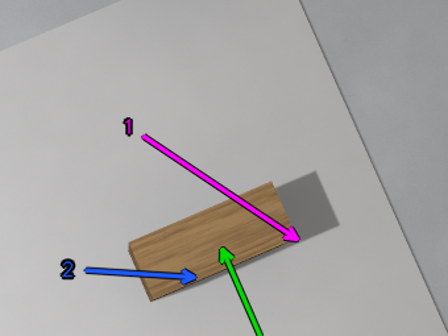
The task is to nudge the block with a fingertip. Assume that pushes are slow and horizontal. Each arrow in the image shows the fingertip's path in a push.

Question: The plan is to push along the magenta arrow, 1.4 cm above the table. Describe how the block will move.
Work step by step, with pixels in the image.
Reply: The push goes from (144, 136) to (296, 239).
In the image, it goes mostly right.
The center of mass is at (207, 244).
The push's line passes above the center of mass.
Pushing right, above the center of mass, turns it clockwise.
Answer: It slides, and turns clockwise by about 40° (seen from above).
